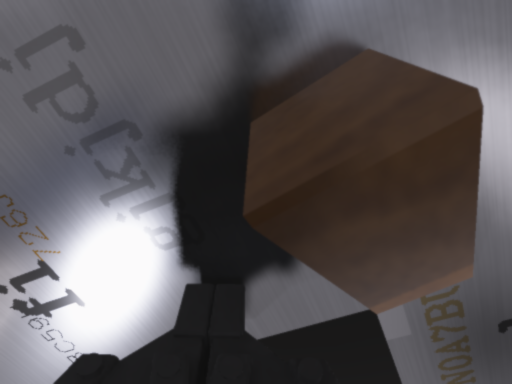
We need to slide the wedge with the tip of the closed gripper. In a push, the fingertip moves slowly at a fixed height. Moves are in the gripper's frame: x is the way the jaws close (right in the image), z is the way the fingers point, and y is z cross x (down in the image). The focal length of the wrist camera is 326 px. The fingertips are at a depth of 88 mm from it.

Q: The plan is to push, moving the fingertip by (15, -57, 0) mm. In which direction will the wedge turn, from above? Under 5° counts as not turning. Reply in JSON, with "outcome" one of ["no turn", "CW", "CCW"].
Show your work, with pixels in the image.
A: The push goes from (217, 313) to (285, 102).
In the image, it goes mostly up.
The center of mass is at (371, 203). Projected to the push's height, it's at (360, 184).
The push's line passes left of the center of mass.
Pushing up, left of the center of mass, turns it clockwise.
Answer: {"outcome": "CW"}
